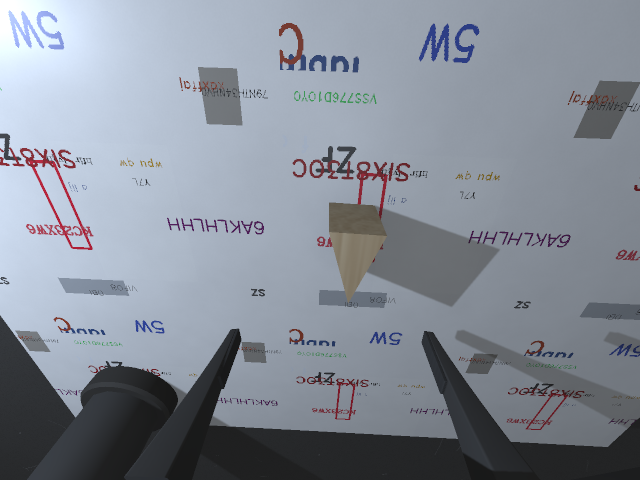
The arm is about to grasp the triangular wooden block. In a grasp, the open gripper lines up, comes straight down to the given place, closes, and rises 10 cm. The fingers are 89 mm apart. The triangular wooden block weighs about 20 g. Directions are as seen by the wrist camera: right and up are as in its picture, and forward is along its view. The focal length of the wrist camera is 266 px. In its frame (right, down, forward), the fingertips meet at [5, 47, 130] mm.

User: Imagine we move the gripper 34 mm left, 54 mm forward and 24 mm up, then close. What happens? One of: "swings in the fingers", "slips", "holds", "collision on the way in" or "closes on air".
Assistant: collision on the way in
